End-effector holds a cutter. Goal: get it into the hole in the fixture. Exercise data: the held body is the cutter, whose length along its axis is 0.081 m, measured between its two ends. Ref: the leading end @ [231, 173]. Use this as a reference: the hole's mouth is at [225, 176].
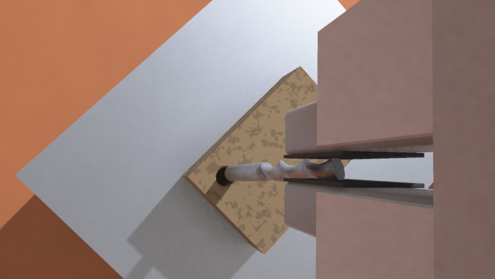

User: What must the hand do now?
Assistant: Tilt the cutter's rear end 5° left, pivoting on its leading end. Shift the cutter 2 mm left and 1 mm down in the image. Then guide it straight in.
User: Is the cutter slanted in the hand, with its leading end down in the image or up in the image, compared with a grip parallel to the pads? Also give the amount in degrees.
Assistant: down, 2°
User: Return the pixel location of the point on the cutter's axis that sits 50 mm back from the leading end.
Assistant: [282, 170]
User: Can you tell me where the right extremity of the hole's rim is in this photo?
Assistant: [235, 176]
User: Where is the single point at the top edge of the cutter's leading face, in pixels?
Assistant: [231, 167]
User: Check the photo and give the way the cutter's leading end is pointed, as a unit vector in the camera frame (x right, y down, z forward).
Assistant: [-0.33, 0.08, 0.94]
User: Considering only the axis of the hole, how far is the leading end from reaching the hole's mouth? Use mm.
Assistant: Hard to tell from nearly end-on: probably 0 to 8 mm. A look from the side would help.
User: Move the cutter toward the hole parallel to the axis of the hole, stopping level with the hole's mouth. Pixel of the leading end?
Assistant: [230, 173]
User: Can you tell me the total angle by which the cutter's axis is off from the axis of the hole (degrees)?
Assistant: 5°
